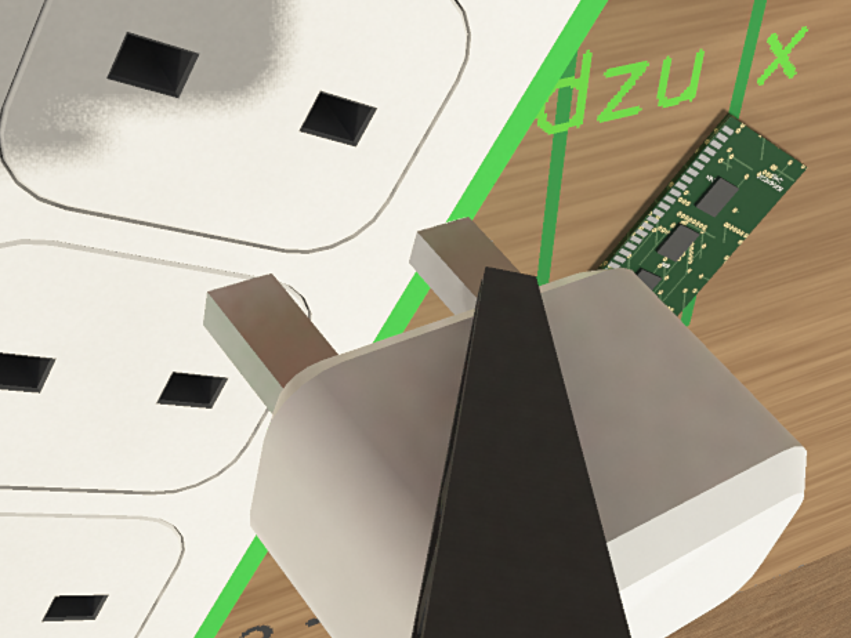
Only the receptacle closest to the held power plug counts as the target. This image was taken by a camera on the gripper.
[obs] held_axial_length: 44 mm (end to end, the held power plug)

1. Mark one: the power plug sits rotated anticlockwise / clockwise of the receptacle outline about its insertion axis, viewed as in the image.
anticlockwise
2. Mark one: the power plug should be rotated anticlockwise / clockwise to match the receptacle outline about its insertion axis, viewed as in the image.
clockwise
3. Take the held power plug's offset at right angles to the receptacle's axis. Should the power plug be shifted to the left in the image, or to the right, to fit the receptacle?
It should be shifted to the right.
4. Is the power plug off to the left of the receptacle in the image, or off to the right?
It's off to the left.
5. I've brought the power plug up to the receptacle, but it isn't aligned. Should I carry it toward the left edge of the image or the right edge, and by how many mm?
The right edge, 1 mm
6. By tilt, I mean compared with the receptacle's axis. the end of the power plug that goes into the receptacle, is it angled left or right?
left
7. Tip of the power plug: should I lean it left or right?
Right.
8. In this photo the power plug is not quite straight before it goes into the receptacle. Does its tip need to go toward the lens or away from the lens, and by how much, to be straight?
Away from the lens, 10°
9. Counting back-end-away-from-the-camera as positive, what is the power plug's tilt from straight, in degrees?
10 degrees
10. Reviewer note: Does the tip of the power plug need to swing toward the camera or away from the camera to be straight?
The tip needs to swing 10° away from the camera.
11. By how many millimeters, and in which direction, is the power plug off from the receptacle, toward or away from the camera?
1 mm toward the camera
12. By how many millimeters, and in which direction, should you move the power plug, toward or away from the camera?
1 mm away from the camera
